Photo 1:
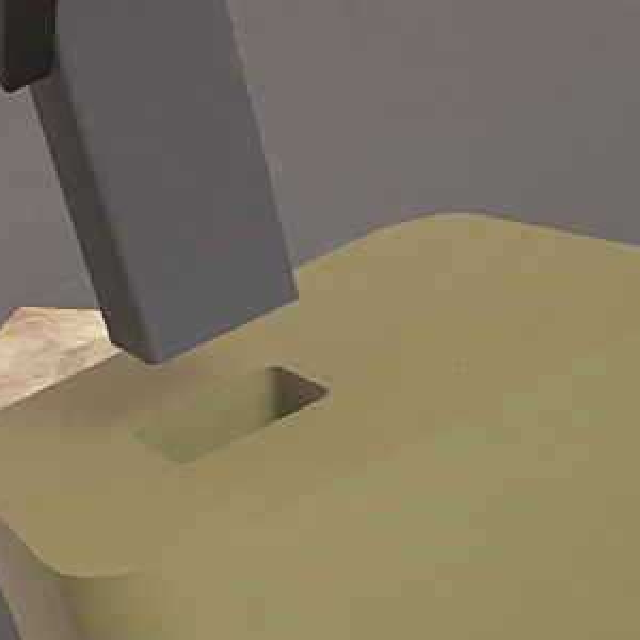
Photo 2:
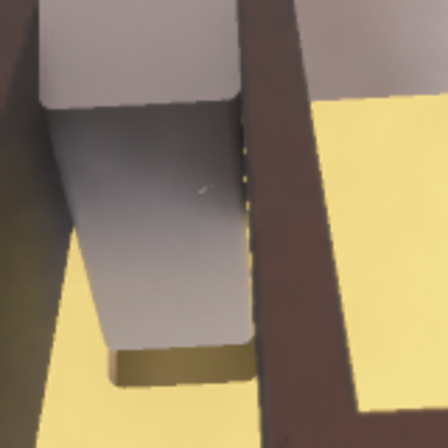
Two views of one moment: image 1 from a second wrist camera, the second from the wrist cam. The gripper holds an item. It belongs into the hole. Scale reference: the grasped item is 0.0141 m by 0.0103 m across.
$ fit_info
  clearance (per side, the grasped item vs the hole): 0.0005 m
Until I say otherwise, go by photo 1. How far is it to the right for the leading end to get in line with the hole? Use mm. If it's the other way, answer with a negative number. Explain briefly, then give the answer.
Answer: Leading end at (202, 319), hole at (229, 412)
Gap along the axis ≈ 9.0 mm
Pushed straight in, it lands at (228, 412)
Its miss has a component of 0.3 px to the left
Scale that way ≈ 11.58 px/mm
Offset = 0.3 / 11.58 = 0.0 mm
So: 0.0
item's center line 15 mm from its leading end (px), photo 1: (153, 147)
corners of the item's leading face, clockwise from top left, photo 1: (106, 341), (246, 275), (303, 296), (153, 367)
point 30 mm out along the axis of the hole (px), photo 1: (131, 73)
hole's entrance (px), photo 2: (182, 331)
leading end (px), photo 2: (176, 296)
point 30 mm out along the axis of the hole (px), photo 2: (161, 200)
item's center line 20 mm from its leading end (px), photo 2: (163, 205)
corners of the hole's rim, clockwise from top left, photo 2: (106, 284), (255, 276), (260, 381), (108, 389)
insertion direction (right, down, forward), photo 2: [0.04, 0.44, 0.90]
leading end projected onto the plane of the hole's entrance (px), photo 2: (182, 331)
